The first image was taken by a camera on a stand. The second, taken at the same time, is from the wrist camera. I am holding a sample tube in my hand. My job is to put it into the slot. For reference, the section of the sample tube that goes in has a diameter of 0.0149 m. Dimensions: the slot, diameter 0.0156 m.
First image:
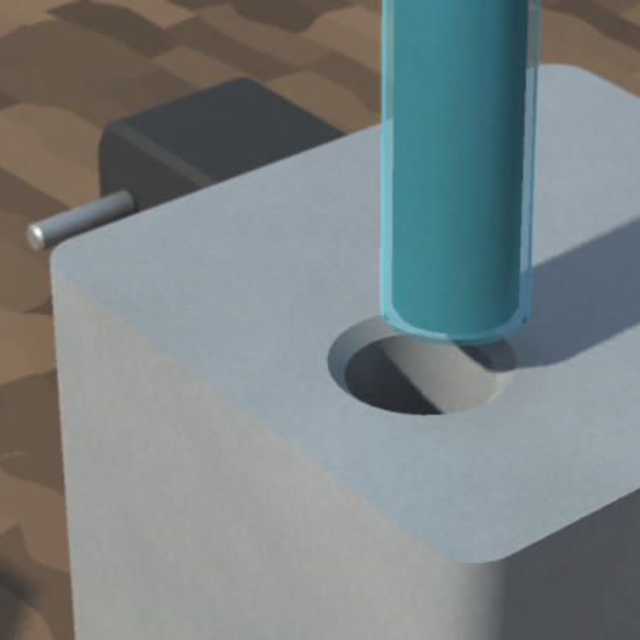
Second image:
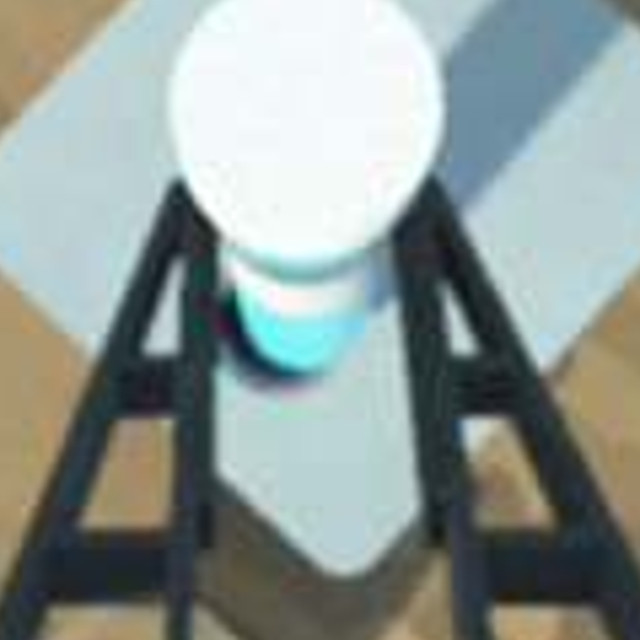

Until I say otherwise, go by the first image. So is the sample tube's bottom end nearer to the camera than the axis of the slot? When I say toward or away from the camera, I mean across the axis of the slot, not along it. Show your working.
Tip at (455, 318), slot at (421, 361)
Gap along the axis ≈ 4.2 mm
Pushed straight in, it lands at (453, 354)
Its miss has a component of 8.0 px further from the camera
Scale that way ≈ 5.47 px/mm
Offset = 8.0 / 5.47 = 1.5 mm
=> no
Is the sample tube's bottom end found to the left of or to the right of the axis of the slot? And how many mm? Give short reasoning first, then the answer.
Tip at (455, 318), slot at (421, 361)
Gap along the axis ≈ 4.2 mm
Pushed straight in, it lands at (453, 354)
Its miss has a component of 31.3 px to the right
Scale that way ≈ 9.96 px/mm
Offset = 31.3 / 9.96 = 3.1 mm
=> 3.1 mm right
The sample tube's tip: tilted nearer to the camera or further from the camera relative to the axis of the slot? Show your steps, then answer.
If it were straight, the sample tube would be seen about 58° from end-on
It's seen about 67° from end-on
Its back end leans 67 - 58 = 9° further from the camera, so its tip points nearer to the camera
=> nearer
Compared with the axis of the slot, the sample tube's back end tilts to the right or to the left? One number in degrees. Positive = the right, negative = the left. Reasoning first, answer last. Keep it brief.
Tip at (455, 318)
20 mm back along its center line: (458, 127)
If it were straight, that would be at (462, 141)
The difference has a component of 3.9 px to the left
At about 10.45 px/mm, that's 3.9 / 10.45 = 0.4 mm
Its back end leans asin(0.4 / 20) = 1° that way, so its tip points to the right
=> -1
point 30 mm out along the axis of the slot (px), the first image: (430, 93)
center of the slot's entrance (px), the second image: (280, 320)
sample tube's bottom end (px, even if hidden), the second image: (305, 307)
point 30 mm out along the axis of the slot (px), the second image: (286, 333)
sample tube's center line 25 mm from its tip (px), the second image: (305, 281)
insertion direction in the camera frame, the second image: [0.00, 0.08, 1.00]
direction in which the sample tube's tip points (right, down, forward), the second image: [0.03, 0.24, 0.97]
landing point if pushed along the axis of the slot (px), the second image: (304, 306)
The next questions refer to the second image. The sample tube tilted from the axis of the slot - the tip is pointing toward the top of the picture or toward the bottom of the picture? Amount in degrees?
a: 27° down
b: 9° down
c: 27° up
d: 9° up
b
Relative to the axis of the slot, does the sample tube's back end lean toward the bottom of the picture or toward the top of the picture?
up
